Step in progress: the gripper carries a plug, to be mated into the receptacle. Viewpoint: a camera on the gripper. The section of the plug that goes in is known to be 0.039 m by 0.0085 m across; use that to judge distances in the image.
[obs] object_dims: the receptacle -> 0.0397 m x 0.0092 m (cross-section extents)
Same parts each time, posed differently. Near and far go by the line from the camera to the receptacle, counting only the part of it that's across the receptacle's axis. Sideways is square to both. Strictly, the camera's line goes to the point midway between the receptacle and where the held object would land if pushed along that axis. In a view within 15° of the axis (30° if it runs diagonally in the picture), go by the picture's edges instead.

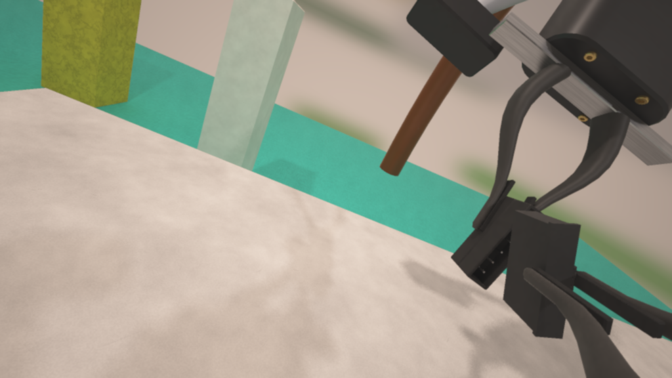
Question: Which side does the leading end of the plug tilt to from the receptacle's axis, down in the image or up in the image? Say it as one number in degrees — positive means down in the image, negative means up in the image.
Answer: 0
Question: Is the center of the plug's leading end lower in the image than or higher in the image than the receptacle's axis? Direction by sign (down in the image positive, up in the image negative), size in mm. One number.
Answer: 0.2
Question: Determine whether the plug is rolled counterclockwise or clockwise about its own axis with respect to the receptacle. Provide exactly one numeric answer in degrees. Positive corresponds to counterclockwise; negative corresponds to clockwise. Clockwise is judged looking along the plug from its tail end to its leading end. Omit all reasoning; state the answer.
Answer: 34
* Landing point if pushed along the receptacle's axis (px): (507, 248)
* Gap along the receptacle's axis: 8.6 mm

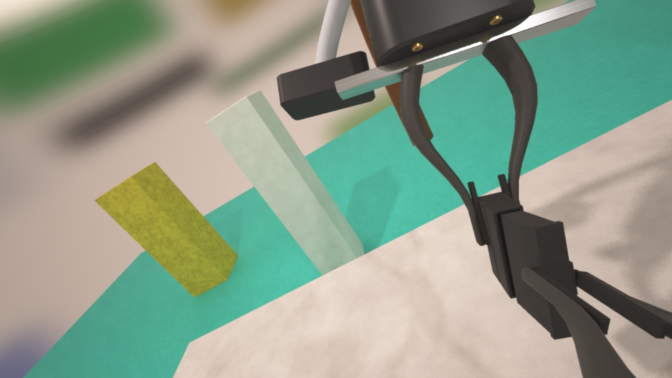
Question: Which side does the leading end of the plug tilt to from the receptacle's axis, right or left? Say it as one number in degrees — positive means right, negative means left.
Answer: -9
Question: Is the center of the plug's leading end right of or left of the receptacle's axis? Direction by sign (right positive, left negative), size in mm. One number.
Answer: 0.0
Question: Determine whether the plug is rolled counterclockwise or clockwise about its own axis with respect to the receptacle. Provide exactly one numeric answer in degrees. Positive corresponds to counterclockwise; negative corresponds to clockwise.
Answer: -3
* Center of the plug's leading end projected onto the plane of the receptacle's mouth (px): (516, 254)
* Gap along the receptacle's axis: 2.7 mm

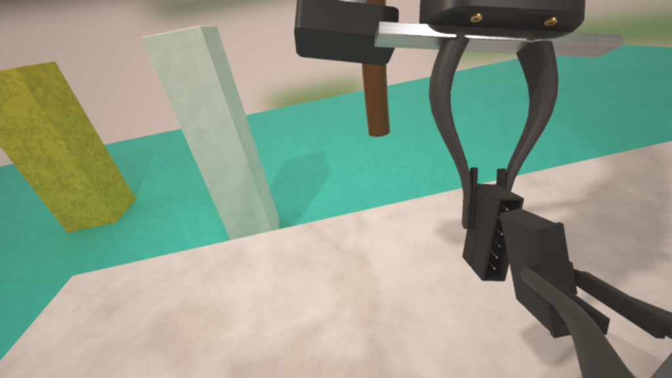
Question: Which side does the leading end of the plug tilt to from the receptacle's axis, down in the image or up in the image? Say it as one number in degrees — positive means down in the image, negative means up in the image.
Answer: 3
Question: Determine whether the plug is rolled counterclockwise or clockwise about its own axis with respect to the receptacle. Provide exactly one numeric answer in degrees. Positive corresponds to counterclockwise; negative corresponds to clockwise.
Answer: 18
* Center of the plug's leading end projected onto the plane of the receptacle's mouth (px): (502, 241)
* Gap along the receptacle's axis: 12.2 mm

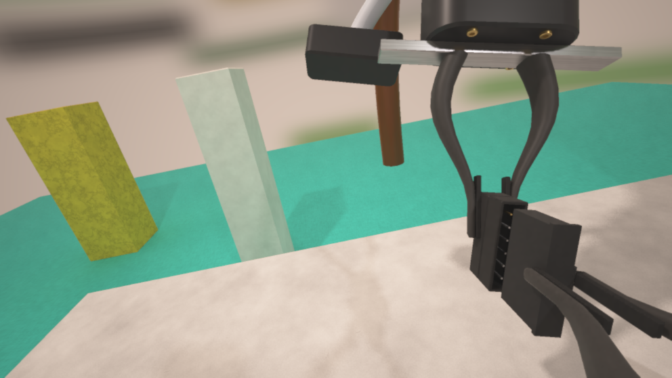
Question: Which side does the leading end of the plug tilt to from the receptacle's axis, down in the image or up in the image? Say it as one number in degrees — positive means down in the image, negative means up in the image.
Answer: 0
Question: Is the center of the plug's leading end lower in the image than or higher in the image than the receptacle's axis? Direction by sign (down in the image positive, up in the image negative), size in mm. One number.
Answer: 0.0
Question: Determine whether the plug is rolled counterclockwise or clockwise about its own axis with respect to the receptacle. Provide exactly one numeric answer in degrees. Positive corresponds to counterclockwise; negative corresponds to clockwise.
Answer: 0
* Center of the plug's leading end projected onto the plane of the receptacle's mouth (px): (508, 248)
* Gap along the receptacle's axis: 7.2 mm

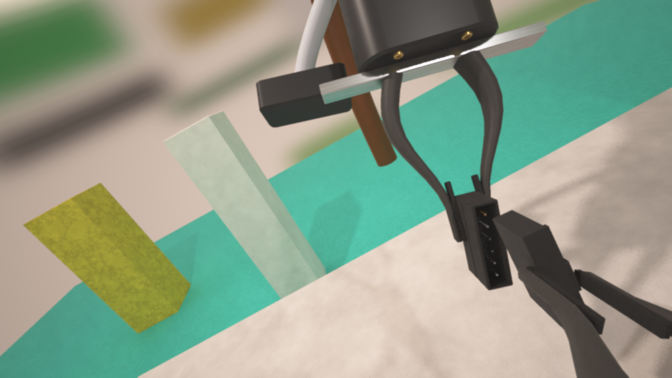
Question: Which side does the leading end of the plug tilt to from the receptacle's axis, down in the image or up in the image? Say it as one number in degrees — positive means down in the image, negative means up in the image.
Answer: -2
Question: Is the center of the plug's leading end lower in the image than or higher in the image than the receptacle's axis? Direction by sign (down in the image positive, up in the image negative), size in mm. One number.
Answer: -4.1
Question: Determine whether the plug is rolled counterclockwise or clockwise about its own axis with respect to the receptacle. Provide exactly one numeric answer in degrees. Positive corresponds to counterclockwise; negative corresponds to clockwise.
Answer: 14
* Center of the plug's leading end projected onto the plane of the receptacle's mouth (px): (507, 245)
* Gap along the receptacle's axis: 10.9 mm

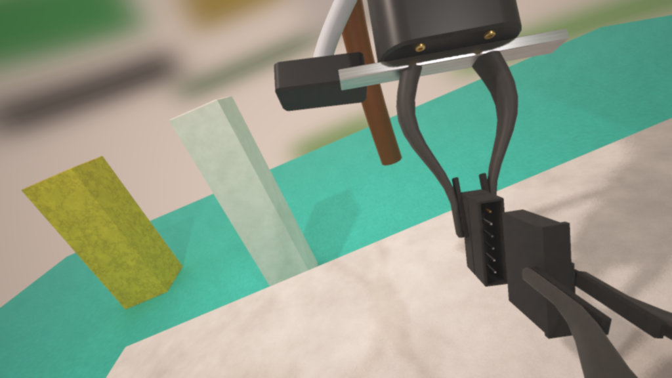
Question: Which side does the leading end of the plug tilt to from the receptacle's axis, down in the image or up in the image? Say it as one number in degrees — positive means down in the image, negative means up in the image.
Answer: 3
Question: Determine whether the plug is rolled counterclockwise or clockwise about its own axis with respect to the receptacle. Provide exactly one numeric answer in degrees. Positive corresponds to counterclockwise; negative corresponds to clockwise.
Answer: 0
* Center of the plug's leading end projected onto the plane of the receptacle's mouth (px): (499, 244)
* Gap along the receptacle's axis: 13.4 mm

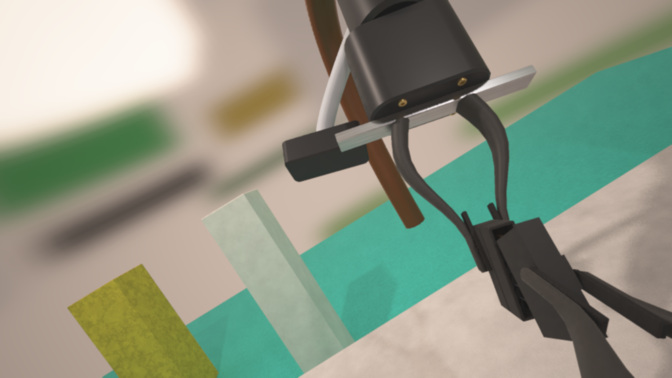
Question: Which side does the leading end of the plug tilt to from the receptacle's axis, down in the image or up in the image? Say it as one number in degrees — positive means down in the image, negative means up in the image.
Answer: 15
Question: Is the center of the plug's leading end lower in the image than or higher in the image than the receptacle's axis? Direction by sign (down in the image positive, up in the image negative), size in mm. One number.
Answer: 3.2
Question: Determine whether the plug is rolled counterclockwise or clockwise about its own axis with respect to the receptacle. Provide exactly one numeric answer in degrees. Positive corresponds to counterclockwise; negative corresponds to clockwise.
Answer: -1
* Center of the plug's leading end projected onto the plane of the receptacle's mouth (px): (519, 279)
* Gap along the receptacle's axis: 7.6 mm

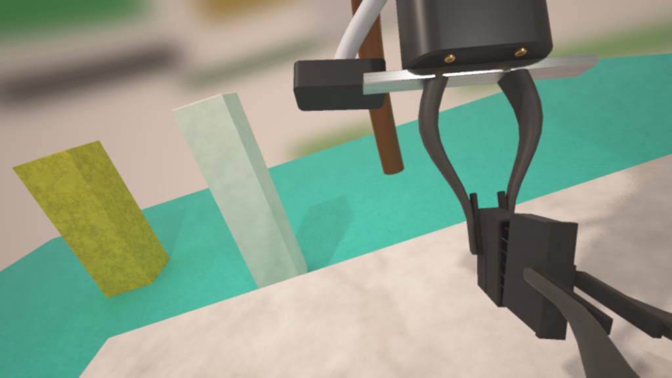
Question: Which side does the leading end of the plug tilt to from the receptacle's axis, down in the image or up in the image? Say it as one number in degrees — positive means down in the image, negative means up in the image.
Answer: 4
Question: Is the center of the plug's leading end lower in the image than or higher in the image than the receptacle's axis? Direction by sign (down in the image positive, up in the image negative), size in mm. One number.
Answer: -2.9
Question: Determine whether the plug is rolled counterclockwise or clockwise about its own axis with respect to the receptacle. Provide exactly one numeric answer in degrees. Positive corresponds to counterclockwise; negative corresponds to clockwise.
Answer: -7
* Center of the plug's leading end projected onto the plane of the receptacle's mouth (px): (505, 251)
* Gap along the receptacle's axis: 9.1 mm
